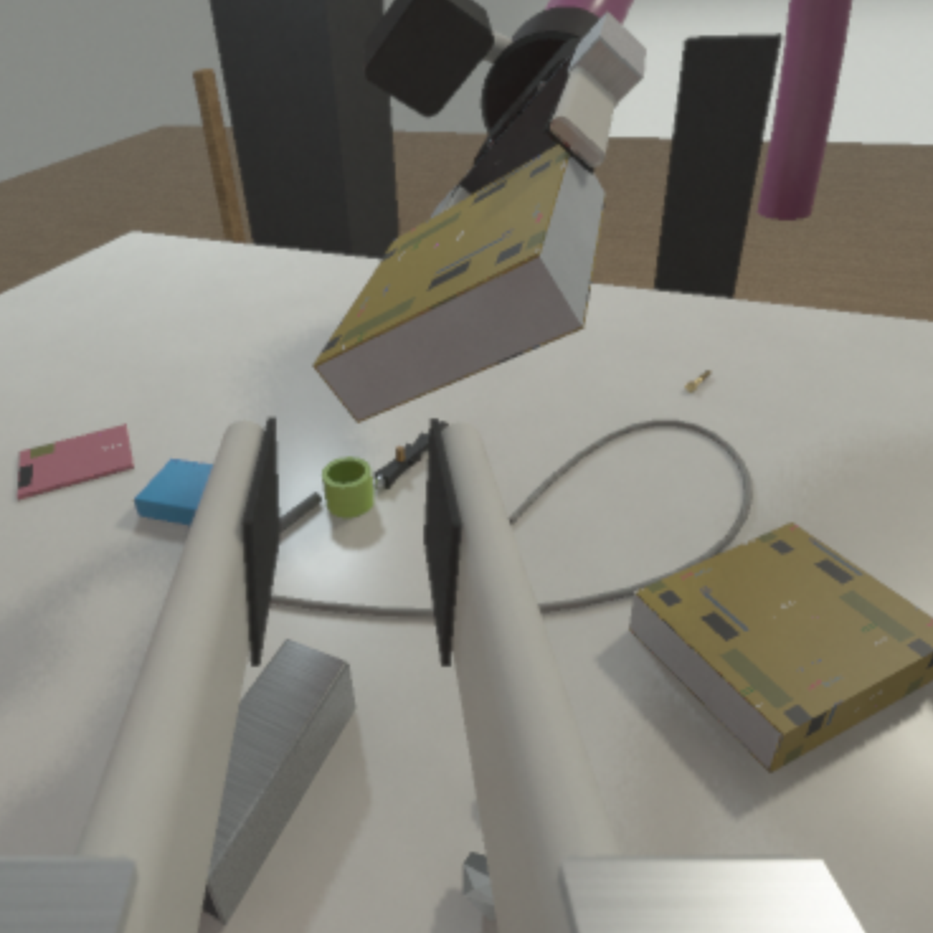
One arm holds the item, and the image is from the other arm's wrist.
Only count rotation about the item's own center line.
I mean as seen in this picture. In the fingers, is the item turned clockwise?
Yes
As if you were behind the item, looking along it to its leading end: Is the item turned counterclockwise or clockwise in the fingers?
Counterclockwise
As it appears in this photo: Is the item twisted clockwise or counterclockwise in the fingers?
Clockwise
